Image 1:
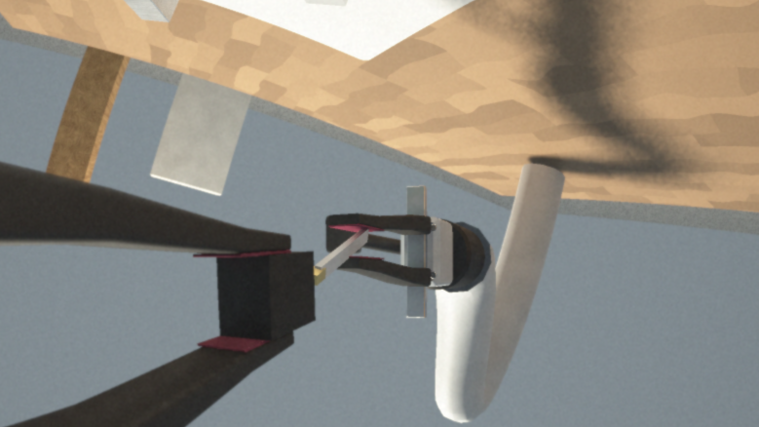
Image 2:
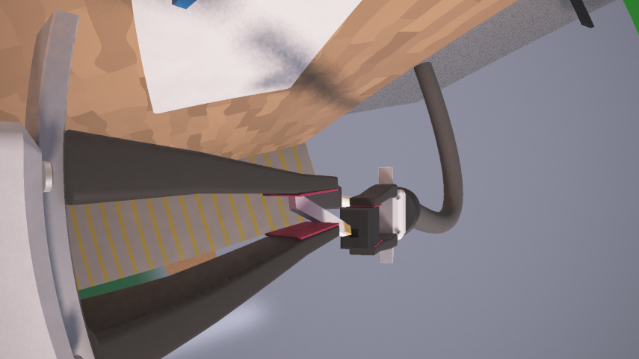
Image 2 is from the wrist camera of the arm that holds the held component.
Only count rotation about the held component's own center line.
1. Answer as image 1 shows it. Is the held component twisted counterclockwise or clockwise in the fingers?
Clockwise

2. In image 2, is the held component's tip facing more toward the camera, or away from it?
Away
